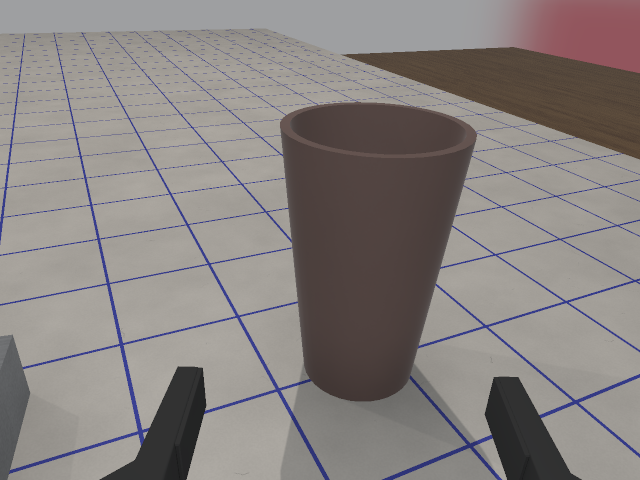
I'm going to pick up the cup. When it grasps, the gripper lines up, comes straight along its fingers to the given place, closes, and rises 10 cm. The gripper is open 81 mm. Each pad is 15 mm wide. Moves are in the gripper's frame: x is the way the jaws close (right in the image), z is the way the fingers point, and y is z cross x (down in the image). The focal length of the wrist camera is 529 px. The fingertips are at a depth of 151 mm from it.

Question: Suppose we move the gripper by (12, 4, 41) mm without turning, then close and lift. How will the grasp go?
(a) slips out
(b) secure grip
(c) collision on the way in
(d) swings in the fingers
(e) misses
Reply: e
